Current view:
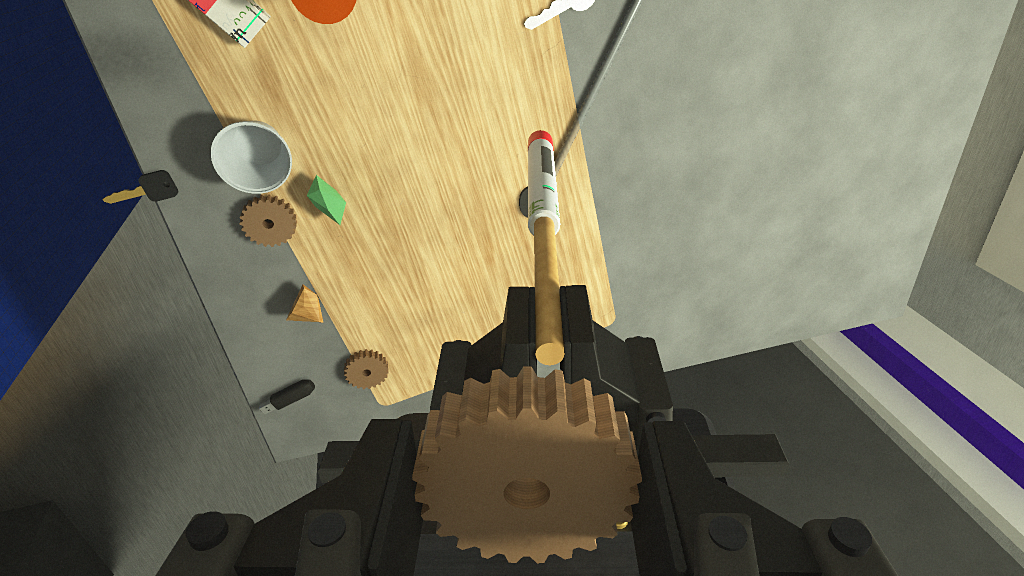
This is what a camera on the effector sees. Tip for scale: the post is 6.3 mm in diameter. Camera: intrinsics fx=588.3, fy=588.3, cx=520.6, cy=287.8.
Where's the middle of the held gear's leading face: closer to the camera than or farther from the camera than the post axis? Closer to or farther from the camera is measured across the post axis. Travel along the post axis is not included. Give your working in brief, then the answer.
Leading end at (526,449), post at (549,354)
Gap along the axis ≈ 30.0 mm
Pushed straight on, it lands at (527,342)
Its miss has a component of 12.5 px closer to the camera
Scale that way ≈ 3.57 px/mm
Offset = 12.5 / 3.57 = 3.5 mm
So: closer

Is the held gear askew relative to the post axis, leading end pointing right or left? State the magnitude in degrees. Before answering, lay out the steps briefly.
Leading end at (526,449)
10 mm back along its center line: (526,496)
If it were straight, that would be at (526,497)
The difference has a component of 0.1 px right
At about 6.24 px/mm, that's 0.1 / 6.24 = 0.0 mm
Its back end leans asin(0.0 / 10) = 0° that way
So: 0°

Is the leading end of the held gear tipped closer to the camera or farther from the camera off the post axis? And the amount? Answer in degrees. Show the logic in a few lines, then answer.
Leading end at (526,449)
10 mm back along its center line: (526,496)
If it were straight, that would be at (526,497)
The difference has a component of 1.1 px closer to the camera
At about 4.02 px/mm, that's 1.1 / 4.02 = 0.3 mm
Its back end leans asin(0.3 / 10) = 2° that way, so its leading end points farther from the camera
So: farther, 2°

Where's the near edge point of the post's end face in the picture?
(549,343)

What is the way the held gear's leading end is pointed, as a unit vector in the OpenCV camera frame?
[0.01, -0.52, 0.85]

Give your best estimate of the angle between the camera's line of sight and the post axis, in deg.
40°

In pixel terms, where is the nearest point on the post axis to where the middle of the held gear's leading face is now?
(554,462)

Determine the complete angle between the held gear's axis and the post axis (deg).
2°
